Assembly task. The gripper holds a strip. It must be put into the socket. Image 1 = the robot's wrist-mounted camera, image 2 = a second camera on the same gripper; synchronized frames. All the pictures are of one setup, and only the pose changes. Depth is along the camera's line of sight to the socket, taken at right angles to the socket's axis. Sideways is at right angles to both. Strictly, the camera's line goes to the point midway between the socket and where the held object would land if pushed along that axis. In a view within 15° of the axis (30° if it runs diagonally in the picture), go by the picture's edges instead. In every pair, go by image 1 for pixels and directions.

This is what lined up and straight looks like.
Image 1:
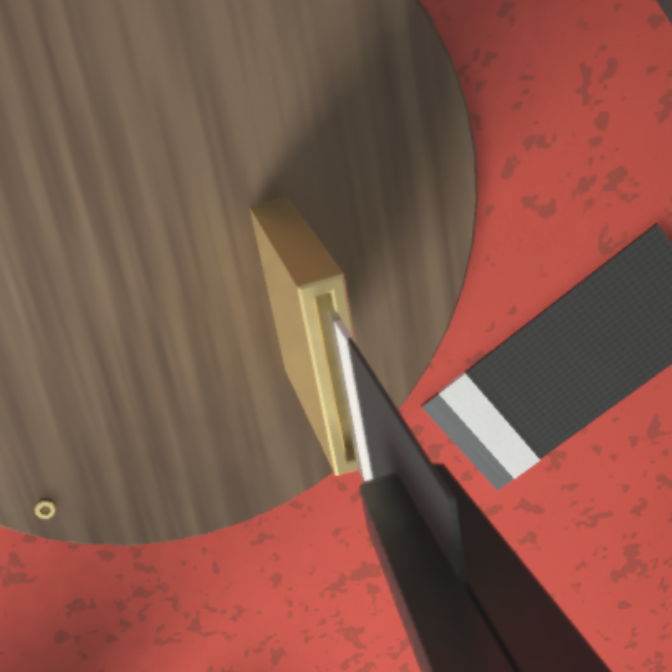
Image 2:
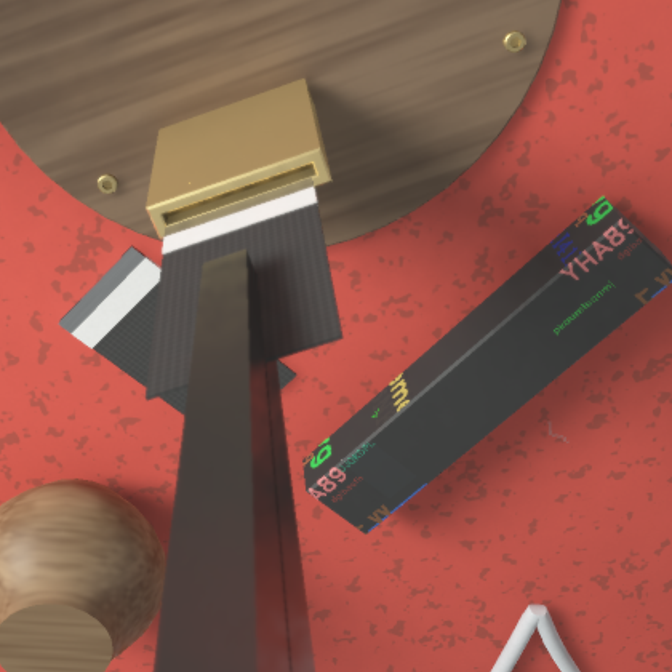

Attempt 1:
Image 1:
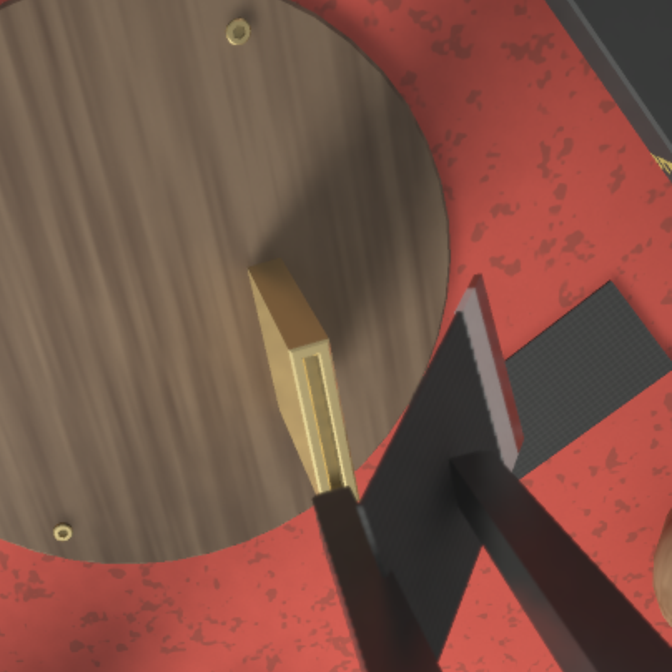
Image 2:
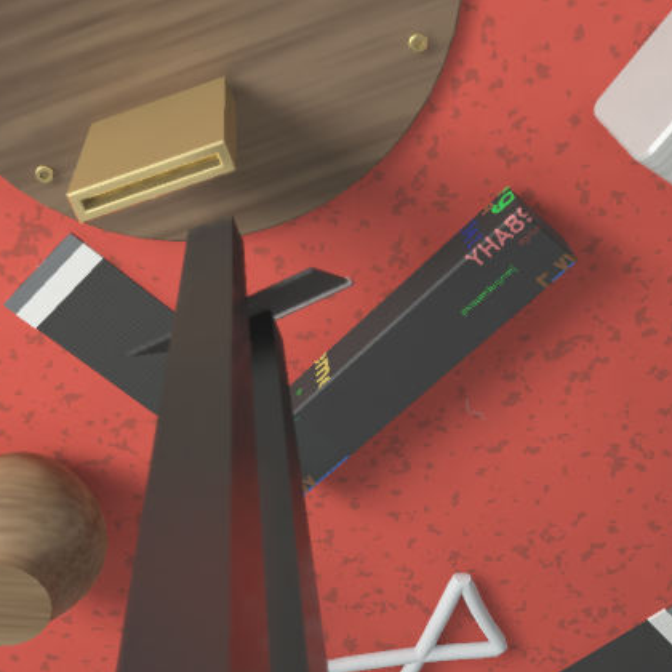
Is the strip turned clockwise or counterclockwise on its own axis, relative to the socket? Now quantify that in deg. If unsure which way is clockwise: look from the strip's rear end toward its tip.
Counterclockwise, 7°
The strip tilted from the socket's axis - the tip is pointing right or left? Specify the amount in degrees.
Right, 30°
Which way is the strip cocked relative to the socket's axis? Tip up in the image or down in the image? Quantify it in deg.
Up, 11°
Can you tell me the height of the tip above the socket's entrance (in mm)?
25.1 mm

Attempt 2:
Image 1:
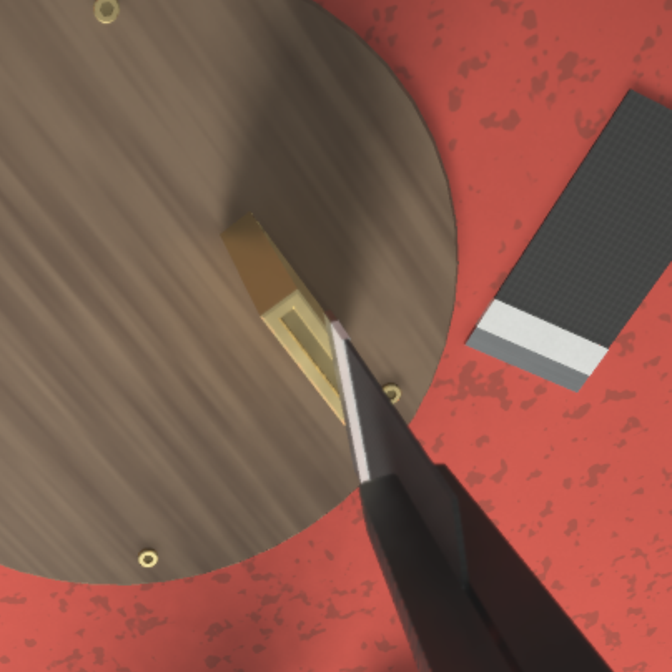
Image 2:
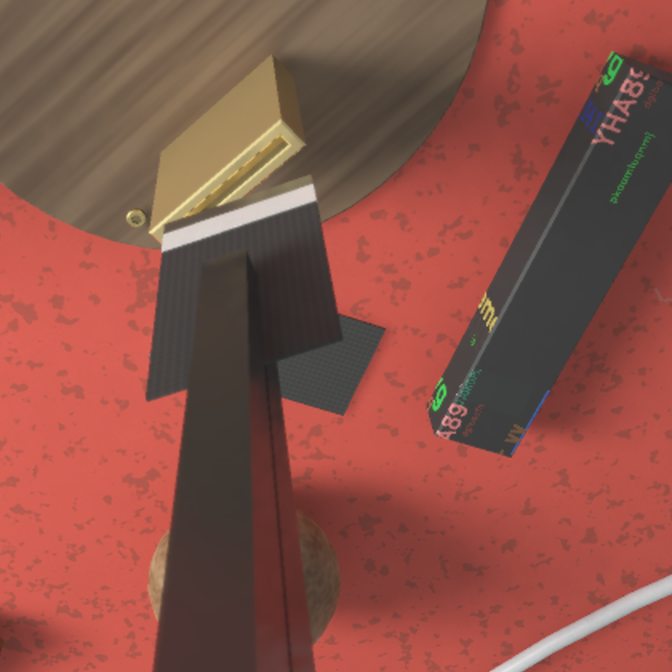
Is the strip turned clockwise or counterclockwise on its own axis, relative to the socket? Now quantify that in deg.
Clockwise, 22°
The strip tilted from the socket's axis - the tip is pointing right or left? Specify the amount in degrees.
Left, 1°
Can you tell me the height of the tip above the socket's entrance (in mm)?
9.1 mm

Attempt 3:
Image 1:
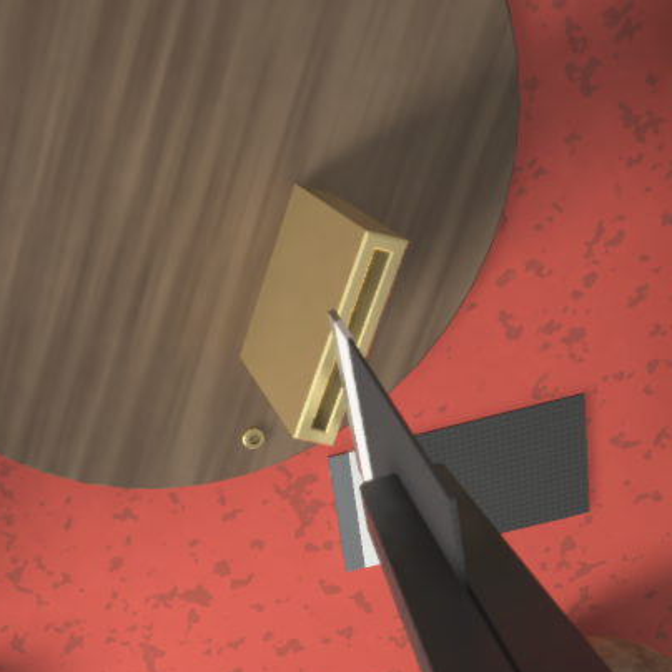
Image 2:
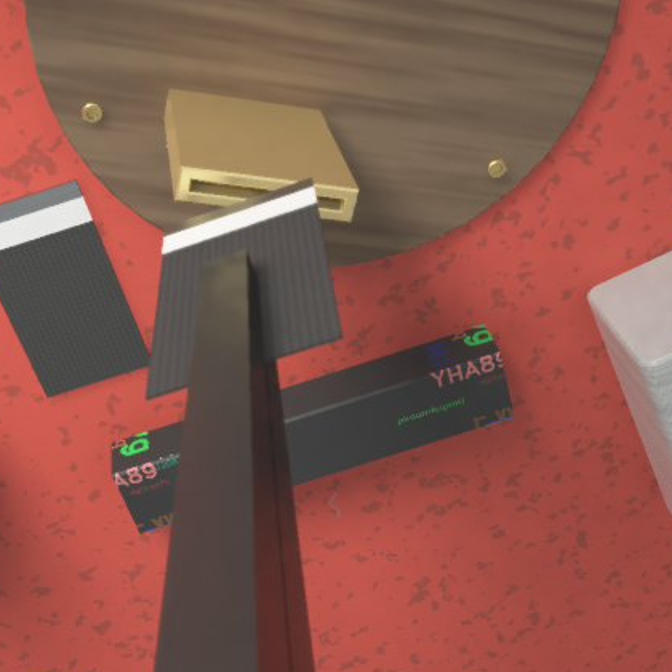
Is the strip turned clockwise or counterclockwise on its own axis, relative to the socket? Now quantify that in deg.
Counterclockwise, 31°
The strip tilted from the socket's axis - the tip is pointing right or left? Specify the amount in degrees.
Right, 2°
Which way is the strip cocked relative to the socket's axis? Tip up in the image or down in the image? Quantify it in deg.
Up, 6°
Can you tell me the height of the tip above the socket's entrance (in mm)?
5.4 mm

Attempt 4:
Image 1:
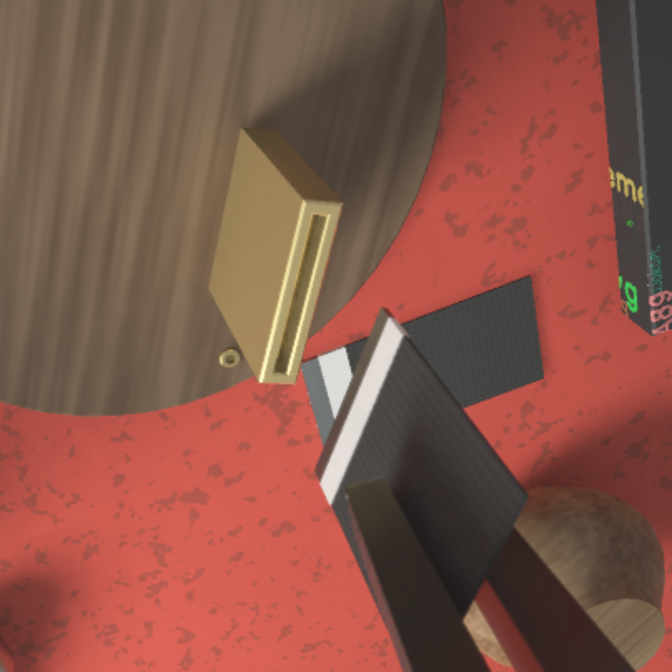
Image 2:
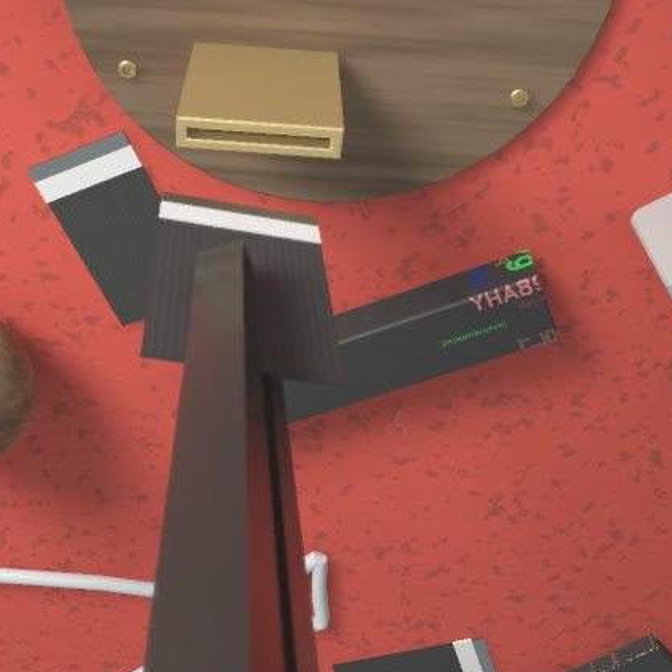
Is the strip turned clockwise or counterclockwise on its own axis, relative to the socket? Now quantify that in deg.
Clockwise, 7°
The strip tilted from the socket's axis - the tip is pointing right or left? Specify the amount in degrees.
Right, 2°
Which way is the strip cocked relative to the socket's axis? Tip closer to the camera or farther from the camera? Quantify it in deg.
Farther, 6°
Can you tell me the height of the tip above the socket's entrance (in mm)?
27.4 mm
